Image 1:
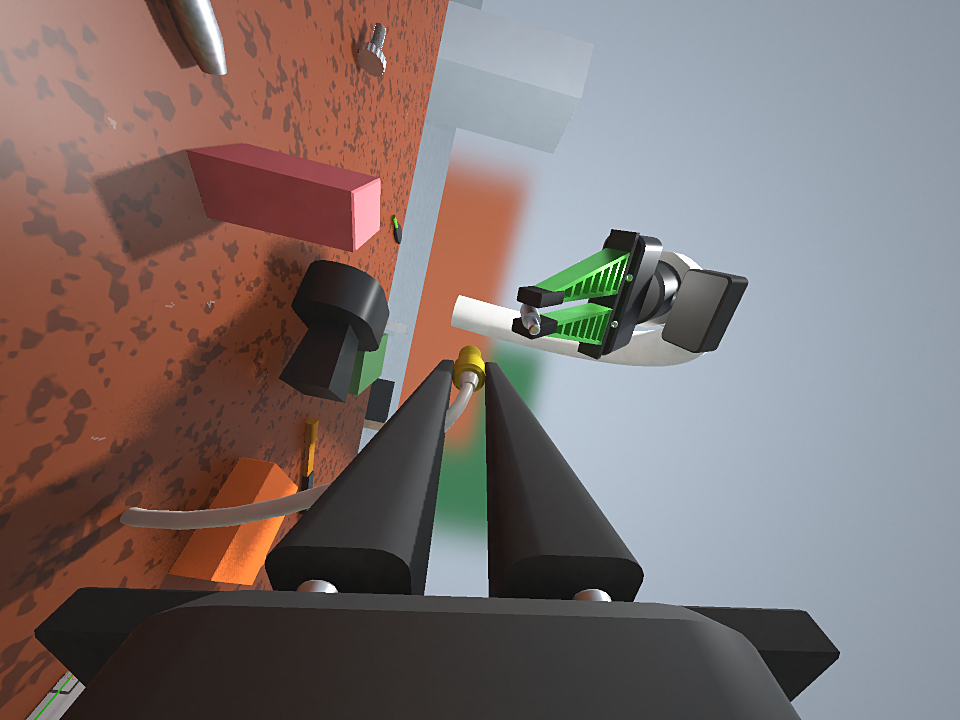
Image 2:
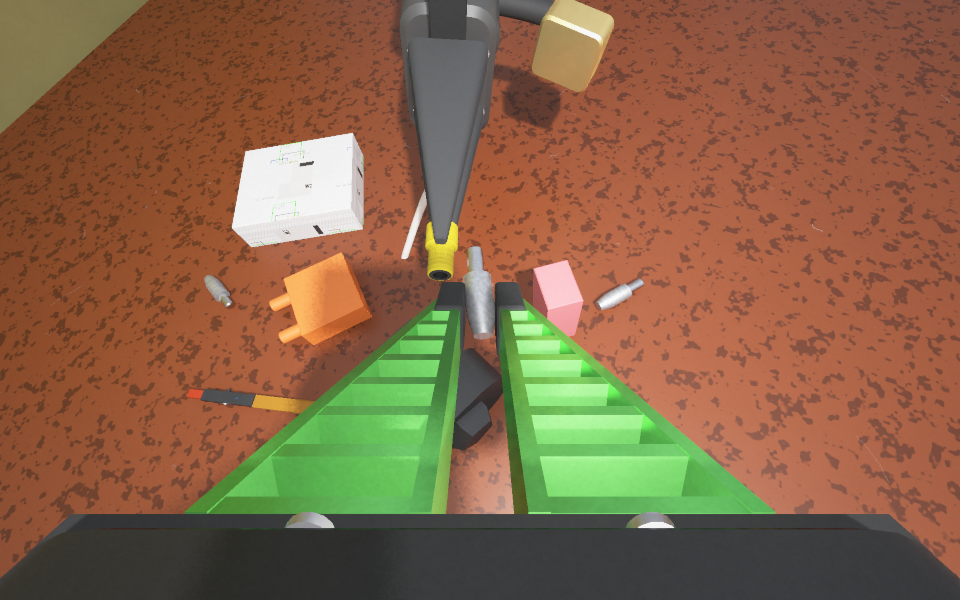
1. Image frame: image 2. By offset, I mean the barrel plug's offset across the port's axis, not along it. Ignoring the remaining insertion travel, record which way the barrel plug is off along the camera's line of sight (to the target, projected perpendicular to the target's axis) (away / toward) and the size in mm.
Toward, 30 mm
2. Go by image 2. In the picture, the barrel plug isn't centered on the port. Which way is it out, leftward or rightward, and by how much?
Rightward, 12 mm
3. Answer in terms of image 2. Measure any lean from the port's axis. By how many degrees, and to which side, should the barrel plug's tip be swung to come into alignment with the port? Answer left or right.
6 degrees, right
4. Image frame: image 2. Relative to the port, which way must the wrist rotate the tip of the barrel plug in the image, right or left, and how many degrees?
Right, 6 degrees
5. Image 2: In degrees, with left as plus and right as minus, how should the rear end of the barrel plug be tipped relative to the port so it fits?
+6°
